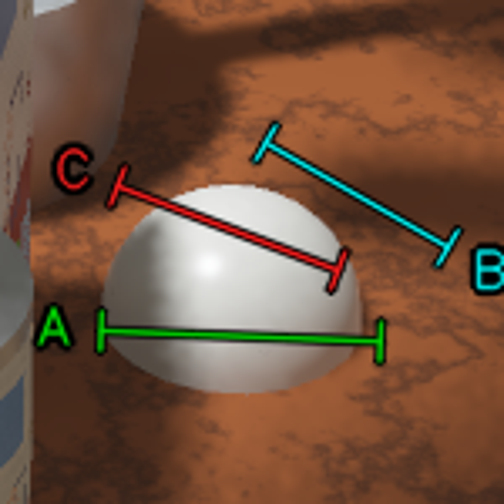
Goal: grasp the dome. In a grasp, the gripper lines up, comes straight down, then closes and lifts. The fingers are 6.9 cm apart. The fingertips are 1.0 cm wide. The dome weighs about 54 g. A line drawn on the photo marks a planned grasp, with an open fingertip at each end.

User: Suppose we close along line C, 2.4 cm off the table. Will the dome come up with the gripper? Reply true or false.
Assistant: false
